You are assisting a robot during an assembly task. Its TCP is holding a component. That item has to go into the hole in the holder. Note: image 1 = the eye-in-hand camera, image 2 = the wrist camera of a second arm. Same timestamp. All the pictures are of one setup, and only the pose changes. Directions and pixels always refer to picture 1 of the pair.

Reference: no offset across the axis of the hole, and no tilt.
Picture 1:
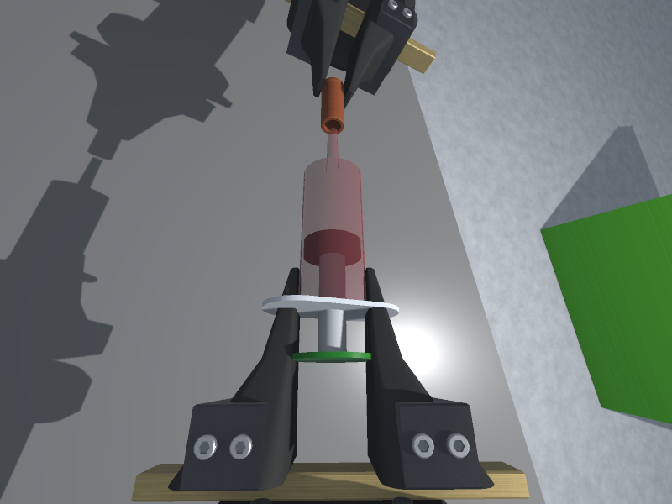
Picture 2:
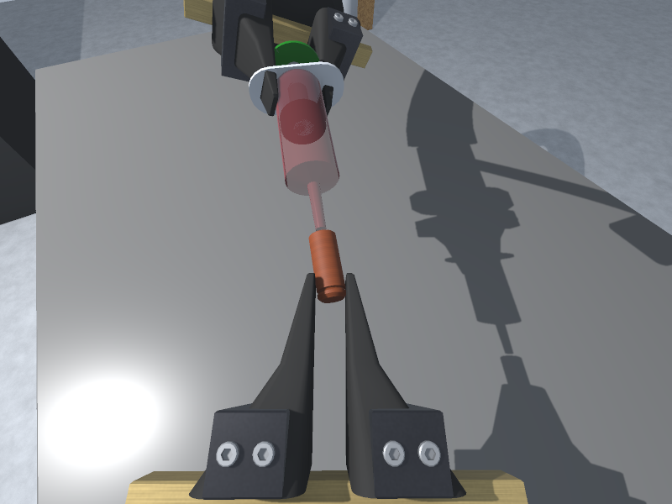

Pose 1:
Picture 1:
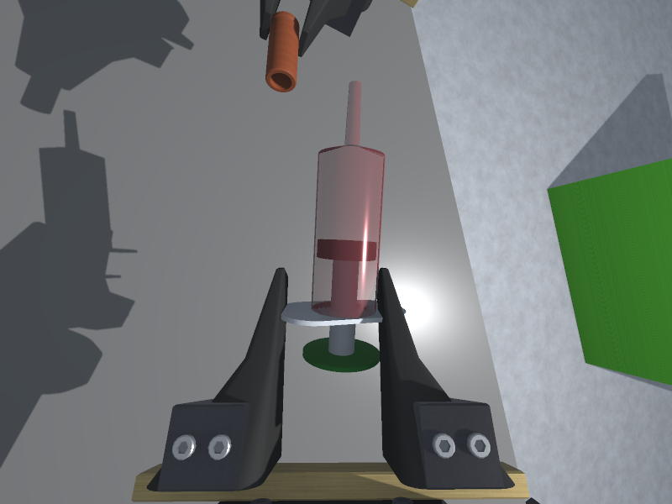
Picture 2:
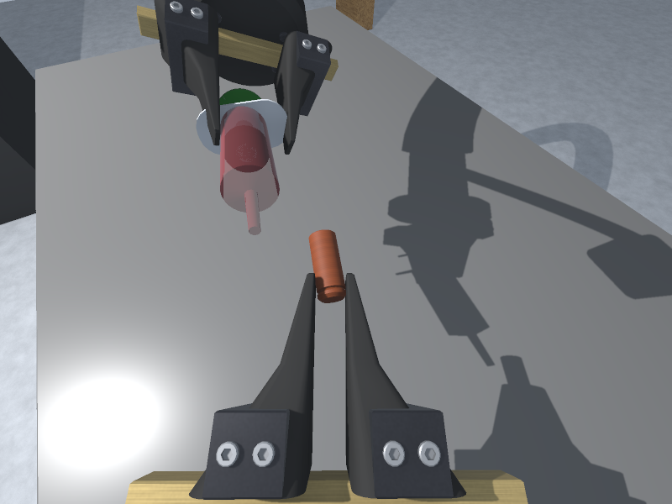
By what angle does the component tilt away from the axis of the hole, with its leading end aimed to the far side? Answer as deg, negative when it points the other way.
-18
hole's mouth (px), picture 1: (280, 81)
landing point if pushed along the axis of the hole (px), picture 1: (355, 81)
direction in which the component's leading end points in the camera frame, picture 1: [0.05, -1.00, -0.07]
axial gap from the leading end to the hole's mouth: 0.8 mm

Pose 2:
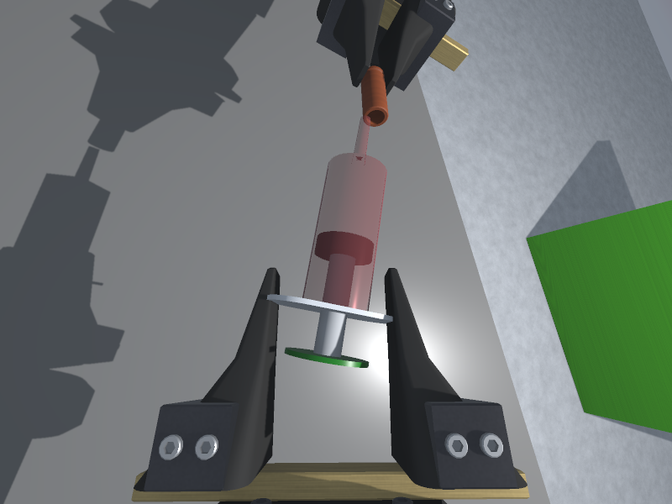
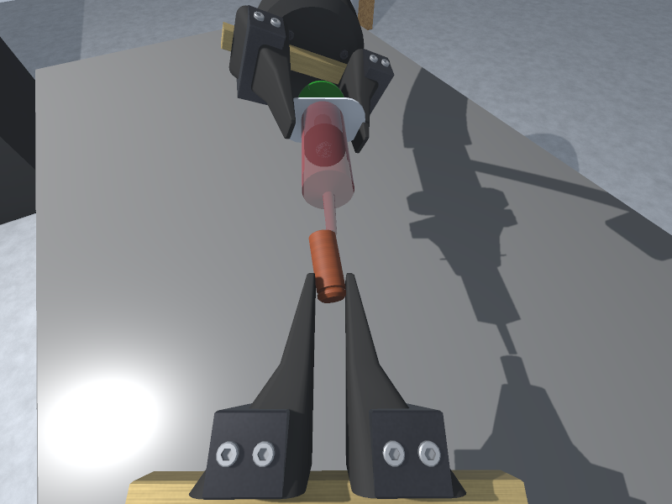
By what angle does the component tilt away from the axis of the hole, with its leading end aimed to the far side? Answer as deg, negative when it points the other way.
-7
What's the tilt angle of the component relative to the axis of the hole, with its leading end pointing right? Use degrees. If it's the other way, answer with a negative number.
11
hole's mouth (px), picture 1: (375, 117)
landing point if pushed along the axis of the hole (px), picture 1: (365, 117)
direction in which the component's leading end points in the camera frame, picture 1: [0.16, -0.95, 0.26]
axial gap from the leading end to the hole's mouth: 1.1 mm
